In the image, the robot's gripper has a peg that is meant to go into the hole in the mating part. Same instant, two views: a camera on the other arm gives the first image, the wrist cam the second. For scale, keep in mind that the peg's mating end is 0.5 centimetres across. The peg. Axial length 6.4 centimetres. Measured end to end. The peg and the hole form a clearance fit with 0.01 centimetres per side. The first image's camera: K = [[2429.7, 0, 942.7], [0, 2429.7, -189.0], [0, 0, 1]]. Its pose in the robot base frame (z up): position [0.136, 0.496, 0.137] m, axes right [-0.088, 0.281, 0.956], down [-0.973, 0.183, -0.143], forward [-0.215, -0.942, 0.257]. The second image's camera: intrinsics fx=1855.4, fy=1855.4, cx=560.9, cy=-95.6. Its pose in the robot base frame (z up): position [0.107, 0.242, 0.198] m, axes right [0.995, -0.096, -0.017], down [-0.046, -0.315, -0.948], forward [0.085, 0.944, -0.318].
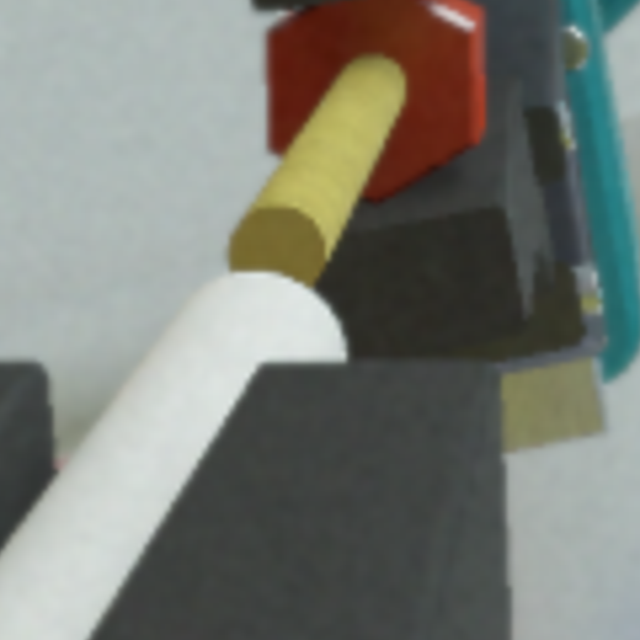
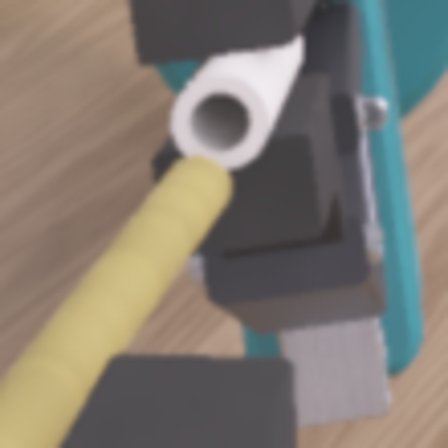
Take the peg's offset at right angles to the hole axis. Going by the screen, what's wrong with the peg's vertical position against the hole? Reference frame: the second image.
It's low
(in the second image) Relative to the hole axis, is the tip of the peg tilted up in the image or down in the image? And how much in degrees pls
9 deg up
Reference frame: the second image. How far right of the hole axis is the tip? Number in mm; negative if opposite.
-0.4
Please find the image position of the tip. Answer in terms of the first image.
[276, 252]
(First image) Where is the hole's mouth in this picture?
[257, 354]
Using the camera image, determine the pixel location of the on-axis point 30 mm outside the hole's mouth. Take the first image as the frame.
[400, 128]
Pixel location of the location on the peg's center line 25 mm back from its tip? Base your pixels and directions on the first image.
[329, 162]
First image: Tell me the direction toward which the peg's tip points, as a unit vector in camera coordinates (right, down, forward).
[0.14, 0.04, -0.99]
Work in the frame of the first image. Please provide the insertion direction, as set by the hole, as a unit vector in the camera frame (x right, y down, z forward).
[0.00, 0.22, -0.98]
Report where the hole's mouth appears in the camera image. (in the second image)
[220, 121]
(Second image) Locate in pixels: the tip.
[199, 185]
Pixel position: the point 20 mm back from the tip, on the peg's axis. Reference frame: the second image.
[121, 289]
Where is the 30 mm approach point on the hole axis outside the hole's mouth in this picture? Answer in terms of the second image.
[178, 188]
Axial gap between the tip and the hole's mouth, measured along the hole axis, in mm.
13.6 mm
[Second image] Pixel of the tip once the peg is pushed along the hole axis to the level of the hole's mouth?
[216, 155]
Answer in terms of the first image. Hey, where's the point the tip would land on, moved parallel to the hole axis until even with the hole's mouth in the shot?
[196, 369]
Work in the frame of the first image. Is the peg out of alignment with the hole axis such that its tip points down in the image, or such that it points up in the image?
up
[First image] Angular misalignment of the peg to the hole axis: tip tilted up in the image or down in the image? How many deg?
10 deg up
